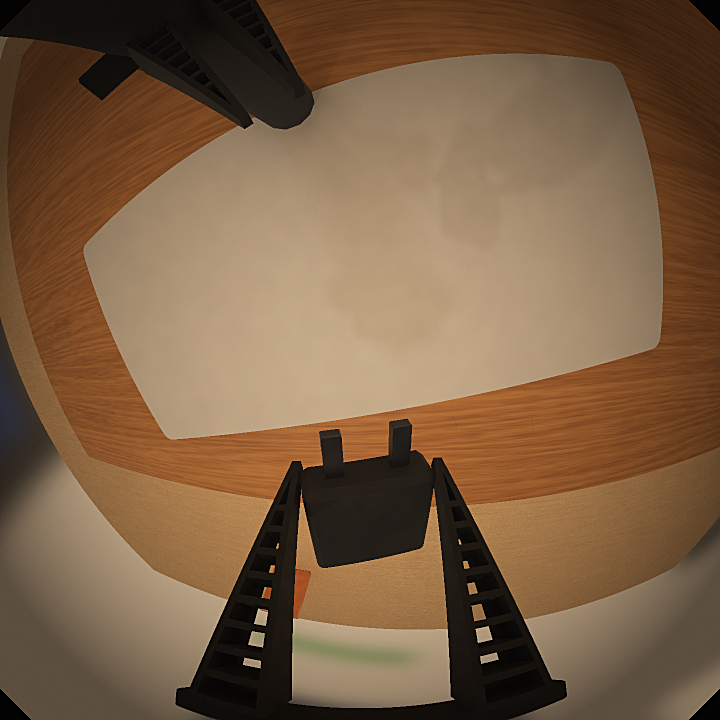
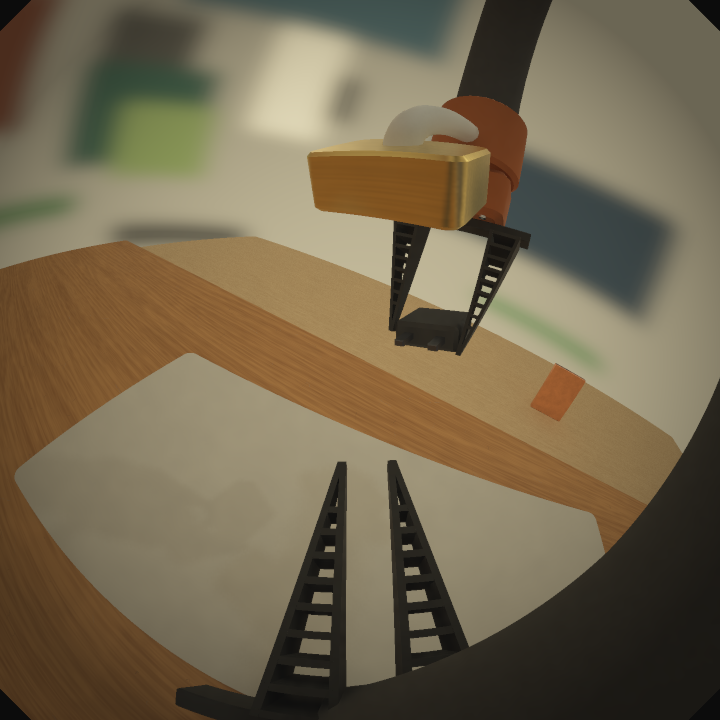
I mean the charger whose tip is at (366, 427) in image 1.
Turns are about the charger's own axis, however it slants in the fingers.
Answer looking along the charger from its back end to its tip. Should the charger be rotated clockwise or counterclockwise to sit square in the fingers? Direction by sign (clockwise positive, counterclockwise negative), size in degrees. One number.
-13

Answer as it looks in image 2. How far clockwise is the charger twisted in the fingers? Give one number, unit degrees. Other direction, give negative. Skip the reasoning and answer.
-13
